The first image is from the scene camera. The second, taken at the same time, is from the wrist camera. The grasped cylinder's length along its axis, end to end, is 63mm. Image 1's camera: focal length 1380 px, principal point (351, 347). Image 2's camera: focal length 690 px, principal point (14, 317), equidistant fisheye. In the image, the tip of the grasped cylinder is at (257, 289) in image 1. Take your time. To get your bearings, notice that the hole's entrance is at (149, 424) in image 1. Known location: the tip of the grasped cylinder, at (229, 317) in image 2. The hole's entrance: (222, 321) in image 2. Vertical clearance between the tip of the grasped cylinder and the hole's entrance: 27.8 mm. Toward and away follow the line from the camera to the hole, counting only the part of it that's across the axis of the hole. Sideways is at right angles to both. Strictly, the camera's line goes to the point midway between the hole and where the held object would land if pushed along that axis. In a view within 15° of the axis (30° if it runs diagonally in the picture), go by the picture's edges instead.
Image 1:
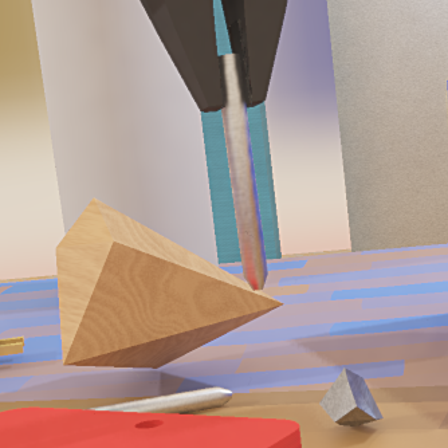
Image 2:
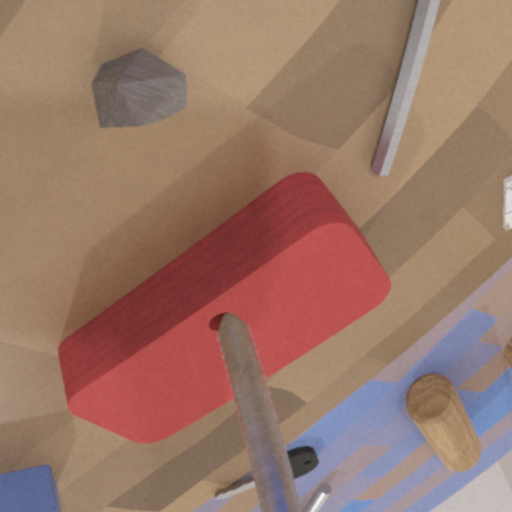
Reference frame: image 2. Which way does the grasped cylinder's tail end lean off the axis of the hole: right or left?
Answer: left
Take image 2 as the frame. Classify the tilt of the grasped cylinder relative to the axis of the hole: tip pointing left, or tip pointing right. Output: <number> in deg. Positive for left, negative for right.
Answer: -4
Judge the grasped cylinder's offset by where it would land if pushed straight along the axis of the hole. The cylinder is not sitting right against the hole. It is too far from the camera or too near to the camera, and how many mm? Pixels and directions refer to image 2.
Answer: Too near to the camera, by 39 mm.
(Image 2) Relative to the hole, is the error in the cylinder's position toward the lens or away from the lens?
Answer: Toward the lens
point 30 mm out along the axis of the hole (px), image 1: (134, 311)
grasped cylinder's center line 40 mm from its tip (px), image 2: (278, 498)
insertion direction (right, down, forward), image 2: [-0.11, -0.75, 0.65]
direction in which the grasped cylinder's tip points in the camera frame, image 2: [-0.03, -0.75, 0.65]
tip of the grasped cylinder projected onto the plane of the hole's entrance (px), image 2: (190, 224)
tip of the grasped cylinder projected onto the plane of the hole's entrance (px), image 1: (269, 388)
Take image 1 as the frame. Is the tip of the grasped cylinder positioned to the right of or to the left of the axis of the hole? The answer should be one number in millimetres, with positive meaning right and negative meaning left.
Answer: +33
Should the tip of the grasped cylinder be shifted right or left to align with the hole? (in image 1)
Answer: left
